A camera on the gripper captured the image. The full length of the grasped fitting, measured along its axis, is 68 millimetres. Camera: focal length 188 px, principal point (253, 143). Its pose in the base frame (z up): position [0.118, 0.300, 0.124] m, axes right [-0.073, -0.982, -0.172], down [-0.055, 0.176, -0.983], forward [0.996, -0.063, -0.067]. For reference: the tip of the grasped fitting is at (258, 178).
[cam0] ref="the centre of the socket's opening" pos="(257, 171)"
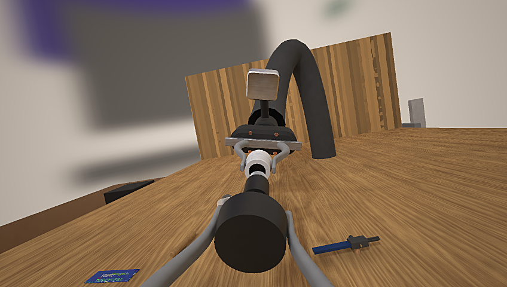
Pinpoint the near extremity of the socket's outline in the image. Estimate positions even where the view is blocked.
(258, 163)
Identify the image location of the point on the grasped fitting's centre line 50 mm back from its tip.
(252, 219)
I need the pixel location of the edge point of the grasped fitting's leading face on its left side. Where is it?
(249, 177)
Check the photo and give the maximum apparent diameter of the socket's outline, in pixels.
17 px
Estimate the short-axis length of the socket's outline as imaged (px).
16 px
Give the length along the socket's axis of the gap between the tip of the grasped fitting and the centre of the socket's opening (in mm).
11.2 mm
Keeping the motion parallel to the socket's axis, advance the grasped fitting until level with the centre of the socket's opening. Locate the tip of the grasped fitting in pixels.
(259, 172)
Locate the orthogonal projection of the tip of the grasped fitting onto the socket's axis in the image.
(256, 177)
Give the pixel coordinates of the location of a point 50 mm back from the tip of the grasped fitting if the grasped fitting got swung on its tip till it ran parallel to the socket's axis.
(251, 219)
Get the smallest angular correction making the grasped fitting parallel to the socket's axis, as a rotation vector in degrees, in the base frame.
[0, 0, -1]
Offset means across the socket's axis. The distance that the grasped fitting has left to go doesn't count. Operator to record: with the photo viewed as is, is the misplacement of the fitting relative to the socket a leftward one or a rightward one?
Rightward
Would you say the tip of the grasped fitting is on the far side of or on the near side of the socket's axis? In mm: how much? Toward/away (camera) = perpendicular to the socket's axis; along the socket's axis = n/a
far side, 0.9 mm
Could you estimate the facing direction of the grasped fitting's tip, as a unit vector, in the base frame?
[0.96, -0.19, 0.19]
